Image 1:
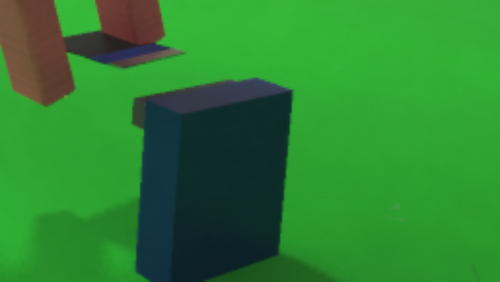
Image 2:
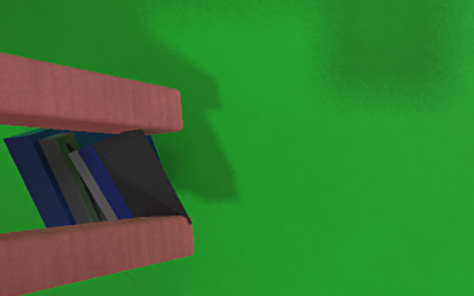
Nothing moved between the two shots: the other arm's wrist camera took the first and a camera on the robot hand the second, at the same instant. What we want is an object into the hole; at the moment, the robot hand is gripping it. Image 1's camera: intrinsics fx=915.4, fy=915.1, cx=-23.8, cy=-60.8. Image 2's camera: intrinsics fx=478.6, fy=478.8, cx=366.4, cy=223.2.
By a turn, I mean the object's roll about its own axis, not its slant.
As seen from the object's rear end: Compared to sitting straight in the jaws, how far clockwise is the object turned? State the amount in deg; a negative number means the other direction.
-21
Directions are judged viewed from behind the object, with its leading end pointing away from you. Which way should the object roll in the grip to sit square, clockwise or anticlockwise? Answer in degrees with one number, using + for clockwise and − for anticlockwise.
21
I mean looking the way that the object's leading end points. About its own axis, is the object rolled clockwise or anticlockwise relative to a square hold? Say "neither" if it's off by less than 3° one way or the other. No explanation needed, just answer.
anticlockwise
